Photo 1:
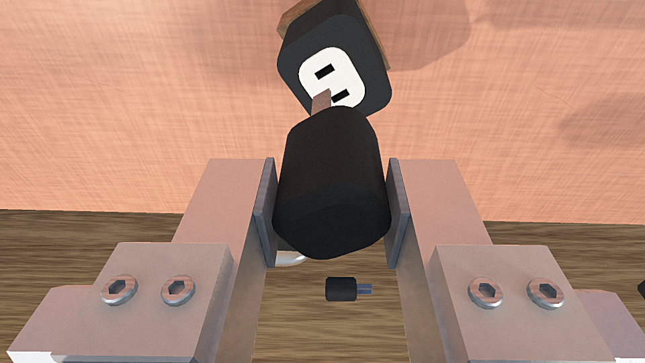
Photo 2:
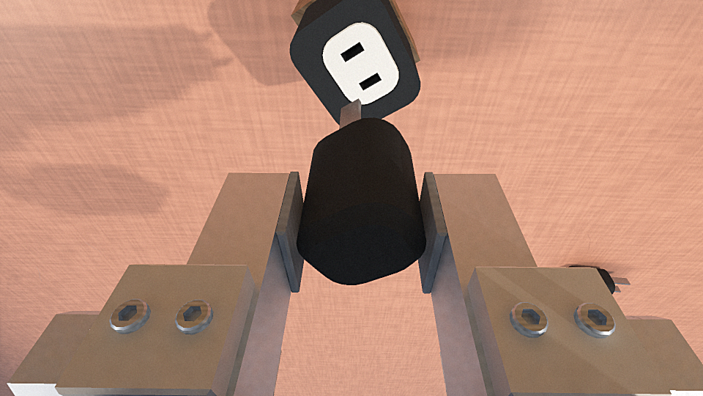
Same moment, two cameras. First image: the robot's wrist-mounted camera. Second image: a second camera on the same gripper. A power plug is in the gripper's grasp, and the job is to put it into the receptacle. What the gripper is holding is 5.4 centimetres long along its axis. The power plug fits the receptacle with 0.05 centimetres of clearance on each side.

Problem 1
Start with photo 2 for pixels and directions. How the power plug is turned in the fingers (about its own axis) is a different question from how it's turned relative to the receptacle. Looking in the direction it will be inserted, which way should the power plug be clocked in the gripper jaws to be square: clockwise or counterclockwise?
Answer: Clockwise
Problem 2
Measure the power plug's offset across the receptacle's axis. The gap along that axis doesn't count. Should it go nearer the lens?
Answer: Yes
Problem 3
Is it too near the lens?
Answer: No
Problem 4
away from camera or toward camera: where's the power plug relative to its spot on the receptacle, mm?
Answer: away from camera, 5.2 mm
